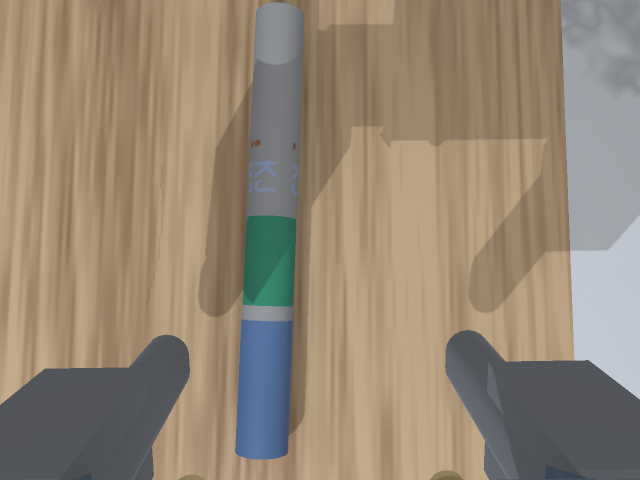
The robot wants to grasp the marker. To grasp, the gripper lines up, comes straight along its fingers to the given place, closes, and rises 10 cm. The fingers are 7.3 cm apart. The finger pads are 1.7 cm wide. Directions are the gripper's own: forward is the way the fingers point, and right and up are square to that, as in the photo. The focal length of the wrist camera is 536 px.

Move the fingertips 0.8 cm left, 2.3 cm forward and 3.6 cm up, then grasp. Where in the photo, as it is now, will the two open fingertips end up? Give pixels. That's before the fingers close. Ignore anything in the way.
(175, 225) and (405, 222)

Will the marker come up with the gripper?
Yes.

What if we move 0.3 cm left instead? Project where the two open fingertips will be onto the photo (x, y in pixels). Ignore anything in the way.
(179, 362) and (434, 358)
